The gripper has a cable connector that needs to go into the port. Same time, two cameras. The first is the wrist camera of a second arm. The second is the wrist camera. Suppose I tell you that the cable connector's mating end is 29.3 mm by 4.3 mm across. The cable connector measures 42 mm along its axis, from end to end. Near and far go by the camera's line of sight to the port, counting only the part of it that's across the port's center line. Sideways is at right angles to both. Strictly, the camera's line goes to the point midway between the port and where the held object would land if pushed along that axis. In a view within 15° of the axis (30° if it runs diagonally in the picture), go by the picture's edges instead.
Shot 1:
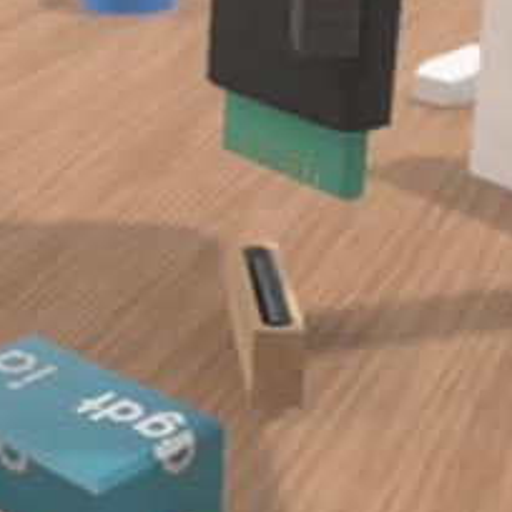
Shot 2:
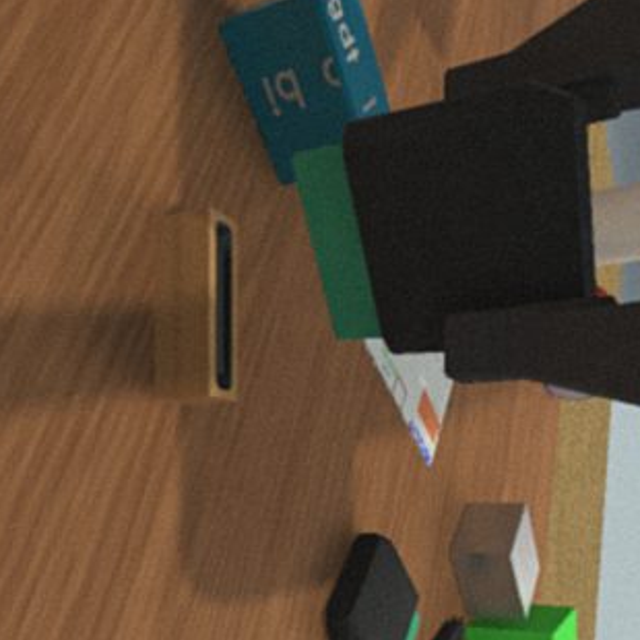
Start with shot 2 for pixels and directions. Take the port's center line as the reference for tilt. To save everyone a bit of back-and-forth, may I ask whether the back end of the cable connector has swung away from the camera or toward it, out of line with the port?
Toward
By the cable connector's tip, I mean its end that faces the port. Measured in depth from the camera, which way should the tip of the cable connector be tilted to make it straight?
Toward the camera
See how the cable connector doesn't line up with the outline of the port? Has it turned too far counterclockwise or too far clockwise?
counterclockwise
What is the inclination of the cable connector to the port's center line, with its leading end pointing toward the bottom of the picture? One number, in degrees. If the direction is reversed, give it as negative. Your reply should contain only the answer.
-2
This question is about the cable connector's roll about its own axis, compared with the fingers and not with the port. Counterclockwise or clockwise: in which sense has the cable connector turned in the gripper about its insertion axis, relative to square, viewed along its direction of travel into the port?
Counterclockwise
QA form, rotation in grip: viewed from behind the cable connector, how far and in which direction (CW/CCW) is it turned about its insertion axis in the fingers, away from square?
31° CCW
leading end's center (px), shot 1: (289, 170)
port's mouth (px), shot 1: (266, 284)
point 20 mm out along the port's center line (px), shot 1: (271, 163)
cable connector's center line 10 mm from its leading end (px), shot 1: (293, 105)
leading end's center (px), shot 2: (320, 251)
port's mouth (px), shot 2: (224, 306)
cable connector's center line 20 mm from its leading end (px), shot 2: (433, 237)
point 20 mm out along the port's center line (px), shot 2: (321, 292)
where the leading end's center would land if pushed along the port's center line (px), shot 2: (217, 269)
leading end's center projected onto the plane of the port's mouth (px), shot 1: (283, 300)
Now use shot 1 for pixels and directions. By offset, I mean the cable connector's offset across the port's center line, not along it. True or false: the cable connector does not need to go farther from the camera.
False
